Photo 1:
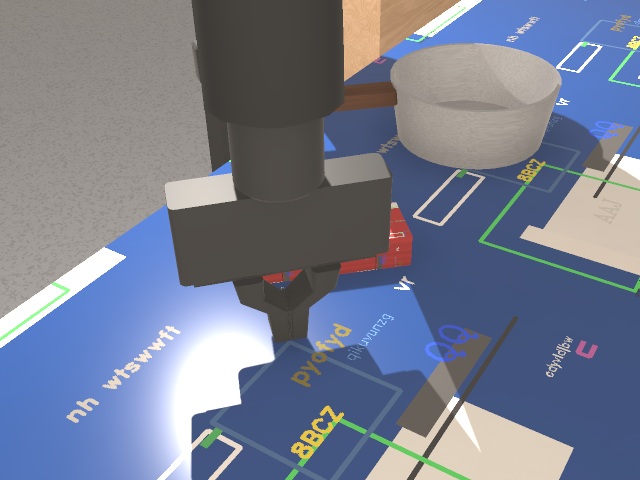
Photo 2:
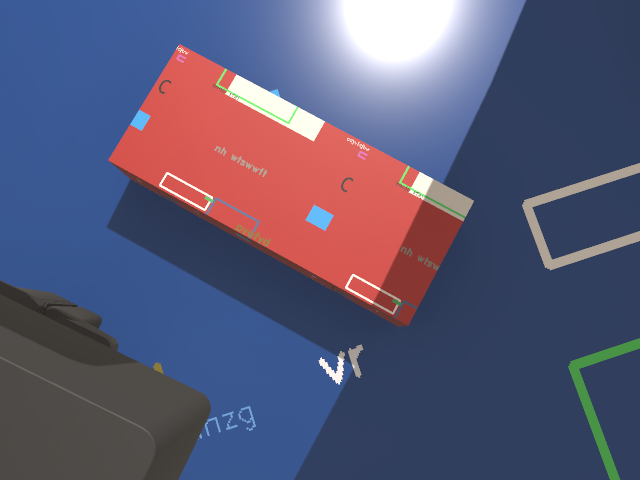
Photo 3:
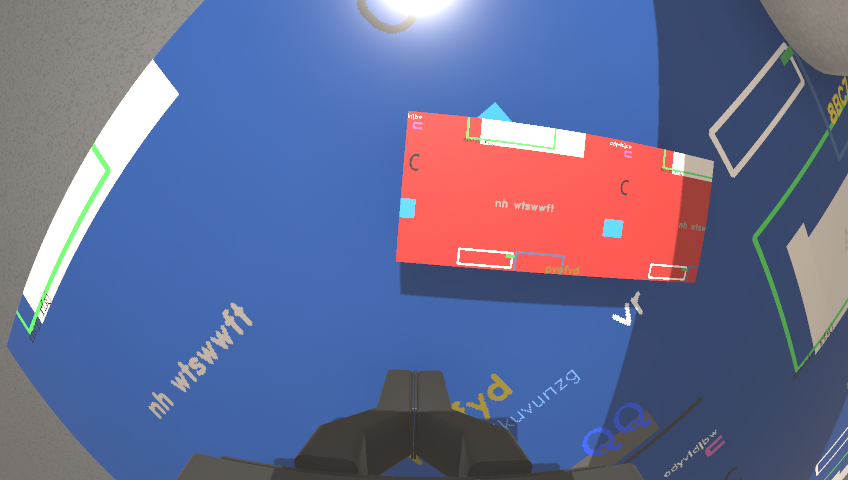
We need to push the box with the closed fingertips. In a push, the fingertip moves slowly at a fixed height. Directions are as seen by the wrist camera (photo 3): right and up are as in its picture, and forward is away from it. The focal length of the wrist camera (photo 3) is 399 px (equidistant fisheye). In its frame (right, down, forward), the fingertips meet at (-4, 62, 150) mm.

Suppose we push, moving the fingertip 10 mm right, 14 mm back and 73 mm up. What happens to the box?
It slides, and turns clockwise by about 20° (seen from above).

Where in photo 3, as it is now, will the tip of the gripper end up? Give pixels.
(443, 205)

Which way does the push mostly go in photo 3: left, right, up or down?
up

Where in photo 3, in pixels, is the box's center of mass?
(563, 201)

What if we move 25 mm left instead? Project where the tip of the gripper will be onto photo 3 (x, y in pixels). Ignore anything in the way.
(353, 393)
